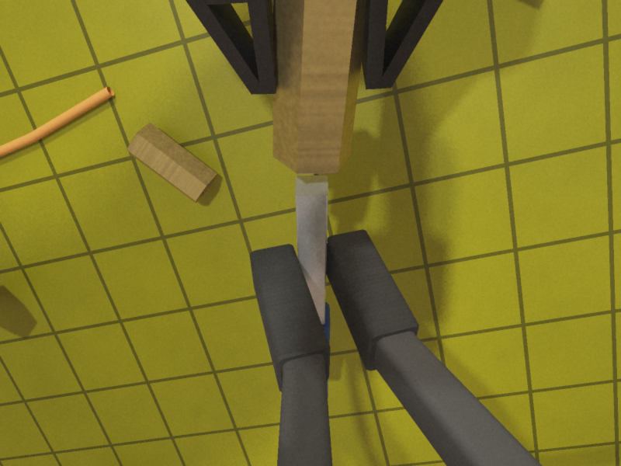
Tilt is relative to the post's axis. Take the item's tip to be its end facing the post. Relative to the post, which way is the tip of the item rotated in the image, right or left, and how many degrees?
Left, 4 degrees
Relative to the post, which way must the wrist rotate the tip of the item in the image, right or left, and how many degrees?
Right, 4 degrees
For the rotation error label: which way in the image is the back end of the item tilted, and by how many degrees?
Right, 4°
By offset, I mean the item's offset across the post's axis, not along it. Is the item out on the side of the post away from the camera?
Yes
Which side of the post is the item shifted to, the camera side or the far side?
The far side, 2 mm.
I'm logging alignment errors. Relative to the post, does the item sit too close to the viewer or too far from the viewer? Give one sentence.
It sits too far from the viewer.
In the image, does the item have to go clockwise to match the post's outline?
Yes.
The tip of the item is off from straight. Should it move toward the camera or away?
away
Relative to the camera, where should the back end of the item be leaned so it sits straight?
Toward the camera
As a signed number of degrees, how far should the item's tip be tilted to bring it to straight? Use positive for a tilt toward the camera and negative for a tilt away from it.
-6°
